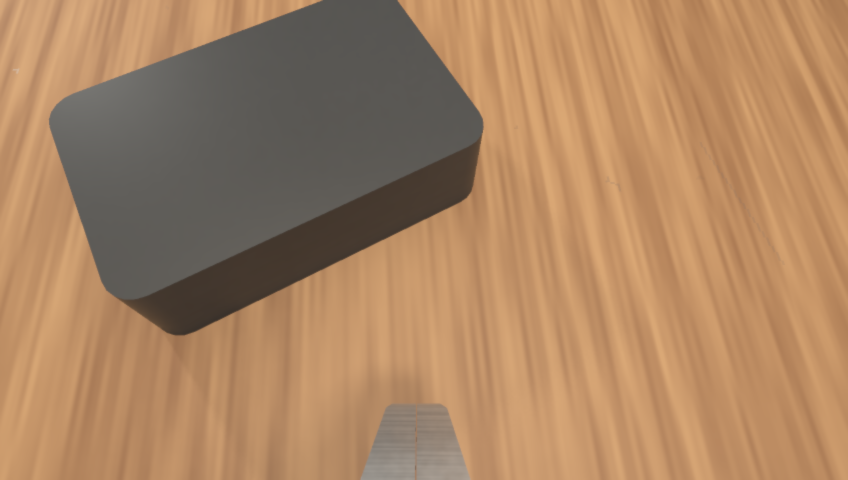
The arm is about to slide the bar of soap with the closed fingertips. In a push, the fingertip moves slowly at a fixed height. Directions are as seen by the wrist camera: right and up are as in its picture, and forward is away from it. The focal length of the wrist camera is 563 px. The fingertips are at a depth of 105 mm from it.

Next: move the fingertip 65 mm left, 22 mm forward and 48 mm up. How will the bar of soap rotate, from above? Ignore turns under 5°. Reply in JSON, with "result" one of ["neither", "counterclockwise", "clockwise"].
{"result": "clockwise"}
